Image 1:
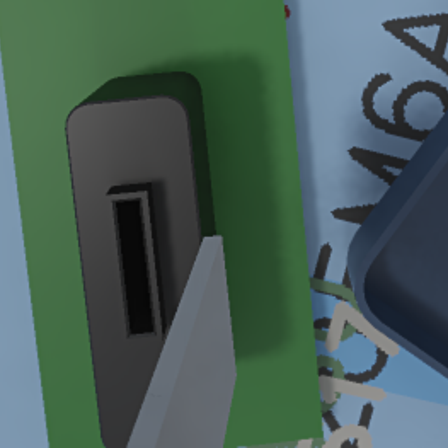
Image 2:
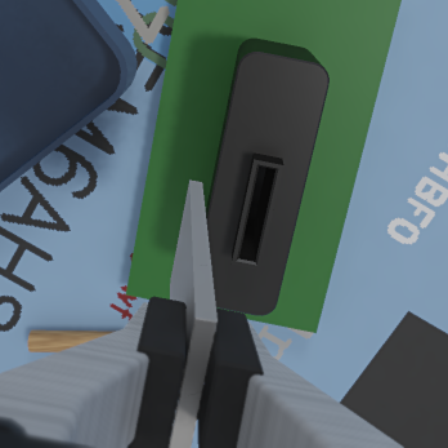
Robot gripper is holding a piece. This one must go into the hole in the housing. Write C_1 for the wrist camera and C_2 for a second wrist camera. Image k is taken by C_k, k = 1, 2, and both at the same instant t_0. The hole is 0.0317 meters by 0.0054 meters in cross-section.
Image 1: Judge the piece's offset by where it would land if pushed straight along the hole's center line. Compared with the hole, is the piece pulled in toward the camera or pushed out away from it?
Pulled in
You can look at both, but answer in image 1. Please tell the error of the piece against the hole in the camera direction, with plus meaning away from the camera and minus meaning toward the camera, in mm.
-6.5 mm
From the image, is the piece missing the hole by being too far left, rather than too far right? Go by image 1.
No
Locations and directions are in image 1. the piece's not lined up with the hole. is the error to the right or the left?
to the right
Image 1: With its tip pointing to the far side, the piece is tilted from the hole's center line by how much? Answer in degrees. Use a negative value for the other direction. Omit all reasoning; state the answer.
-4.1
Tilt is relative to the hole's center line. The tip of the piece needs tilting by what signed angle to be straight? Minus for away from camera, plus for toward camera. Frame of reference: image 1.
-4.1°
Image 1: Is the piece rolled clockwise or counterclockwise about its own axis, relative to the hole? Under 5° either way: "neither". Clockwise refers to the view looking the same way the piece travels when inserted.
neither
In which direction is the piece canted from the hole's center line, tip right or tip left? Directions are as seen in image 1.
right
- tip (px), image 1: (220, 306)
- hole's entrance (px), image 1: (134, 268)
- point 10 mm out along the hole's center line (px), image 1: (128, 284)
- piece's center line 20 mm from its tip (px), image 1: (207, 354)
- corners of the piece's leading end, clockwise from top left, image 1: (204, 236), (221, 235), (236, 374), (219, 375)
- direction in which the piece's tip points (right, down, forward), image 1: [0.01, -0.14, 0.99]
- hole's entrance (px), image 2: (257, 215)
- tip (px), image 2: (186, 231)
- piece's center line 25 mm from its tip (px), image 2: (186, 266)
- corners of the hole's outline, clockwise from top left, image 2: (259, 166), (276, 170), (255, 263), (238, 259)
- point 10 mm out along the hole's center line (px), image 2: (257, 227)
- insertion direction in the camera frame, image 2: [0.07, -0.24, 0.97]
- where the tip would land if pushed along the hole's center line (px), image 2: (192, 200)
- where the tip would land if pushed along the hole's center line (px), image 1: (225, 262)
